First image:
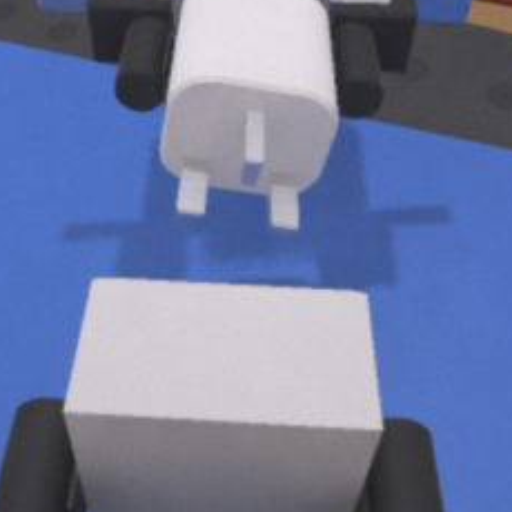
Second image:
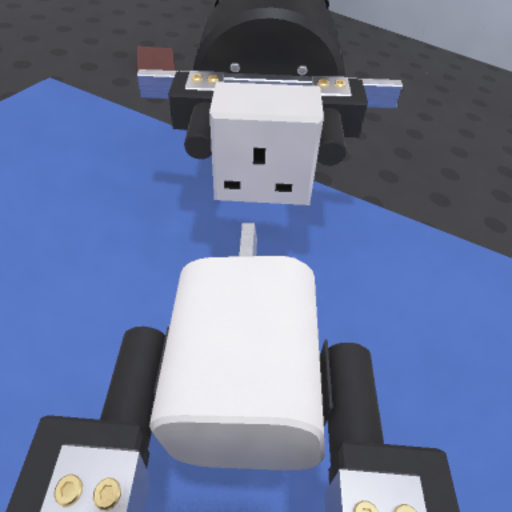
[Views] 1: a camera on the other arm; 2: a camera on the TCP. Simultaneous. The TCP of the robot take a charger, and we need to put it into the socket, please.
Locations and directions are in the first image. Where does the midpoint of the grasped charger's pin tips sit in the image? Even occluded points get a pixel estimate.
(244, 197)
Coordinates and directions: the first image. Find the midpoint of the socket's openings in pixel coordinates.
(235, 367)
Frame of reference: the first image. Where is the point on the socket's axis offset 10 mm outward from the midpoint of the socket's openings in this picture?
(237, 320)
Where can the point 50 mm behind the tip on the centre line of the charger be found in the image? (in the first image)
(249, 62)
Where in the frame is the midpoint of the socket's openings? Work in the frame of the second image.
(258, 170)
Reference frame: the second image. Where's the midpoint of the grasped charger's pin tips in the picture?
(252, 244)
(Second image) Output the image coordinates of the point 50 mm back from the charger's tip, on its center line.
(242, 396)
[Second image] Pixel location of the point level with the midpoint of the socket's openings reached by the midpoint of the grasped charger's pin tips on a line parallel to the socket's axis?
(257, 166)
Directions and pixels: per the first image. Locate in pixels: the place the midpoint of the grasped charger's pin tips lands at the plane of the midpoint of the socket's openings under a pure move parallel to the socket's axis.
(238, 362)
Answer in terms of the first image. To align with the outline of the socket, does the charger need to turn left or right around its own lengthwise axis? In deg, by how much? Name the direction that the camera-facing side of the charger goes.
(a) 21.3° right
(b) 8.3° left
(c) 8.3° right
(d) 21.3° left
b
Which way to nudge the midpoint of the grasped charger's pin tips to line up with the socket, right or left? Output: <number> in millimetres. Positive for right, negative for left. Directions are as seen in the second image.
0.5
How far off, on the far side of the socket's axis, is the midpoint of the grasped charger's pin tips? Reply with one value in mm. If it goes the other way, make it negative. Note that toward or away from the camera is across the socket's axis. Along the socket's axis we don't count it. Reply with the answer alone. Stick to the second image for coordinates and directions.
-2.0
